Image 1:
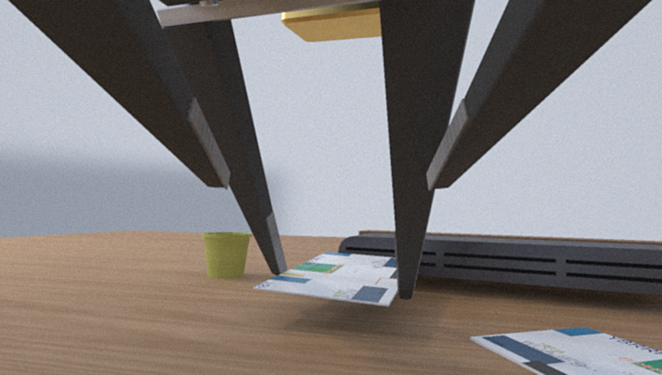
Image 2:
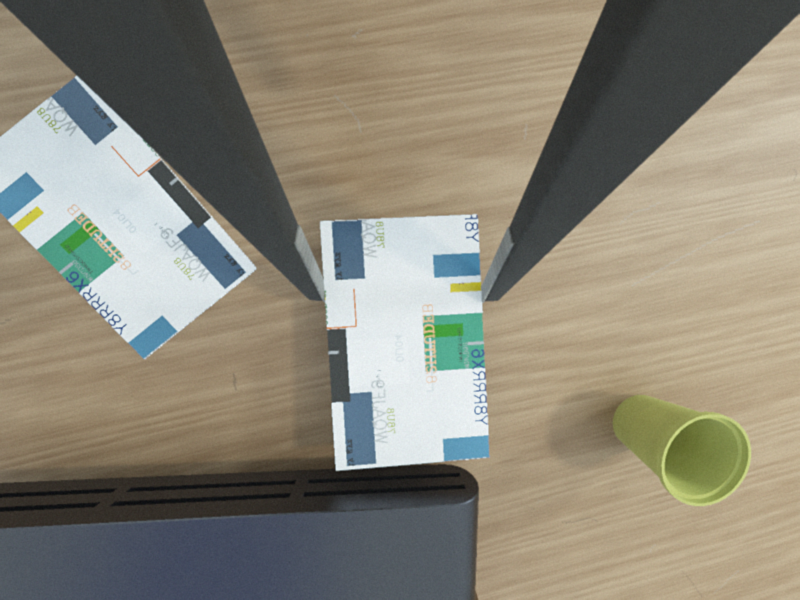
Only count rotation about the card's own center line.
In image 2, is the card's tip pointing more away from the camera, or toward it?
Away
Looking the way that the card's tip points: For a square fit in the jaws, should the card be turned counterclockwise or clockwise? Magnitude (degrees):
Clockwise, 3°
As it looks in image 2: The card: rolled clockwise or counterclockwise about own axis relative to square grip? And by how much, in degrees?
Counterclockwise, 3°
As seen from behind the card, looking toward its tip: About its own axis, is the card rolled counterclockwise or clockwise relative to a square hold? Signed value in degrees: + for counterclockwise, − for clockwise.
3
